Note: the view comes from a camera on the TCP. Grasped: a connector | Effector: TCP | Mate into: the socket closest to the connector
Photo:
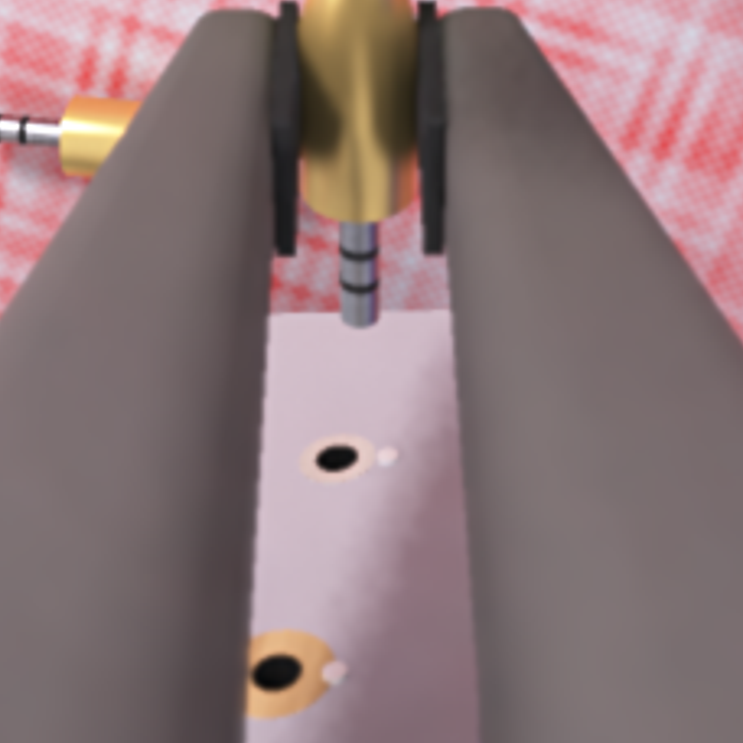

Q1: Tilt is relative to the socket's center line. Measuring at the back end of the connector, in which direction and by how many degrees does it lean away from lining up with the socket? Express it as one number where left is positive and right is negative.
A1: -7°
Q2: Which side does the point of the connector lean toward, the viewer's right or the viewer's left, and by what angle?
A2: The viewer's left, 7°
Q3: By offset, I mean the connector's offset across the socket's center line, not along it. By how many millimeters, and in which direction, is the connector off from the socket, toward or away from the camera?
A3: 4 mm toward the camera
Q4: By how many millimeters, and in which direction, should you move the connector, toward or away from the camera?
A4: 4 mm away from the camera
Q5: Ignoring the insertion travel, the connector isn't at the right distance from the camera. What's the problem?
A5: It's too close to the camera.
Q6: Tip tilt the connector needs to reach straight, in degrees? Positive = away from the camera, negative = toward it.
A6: -6°
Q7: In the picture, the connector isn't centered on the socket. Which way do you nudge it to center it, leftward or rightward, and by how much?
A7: Leftward, 4 mm
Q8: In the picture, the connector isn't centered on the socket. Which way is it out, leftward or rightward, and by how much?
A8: Rightward, 4 mm
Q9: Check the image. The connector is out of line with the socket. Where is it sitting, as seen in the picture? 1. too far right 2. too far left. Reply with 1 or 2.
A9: 1
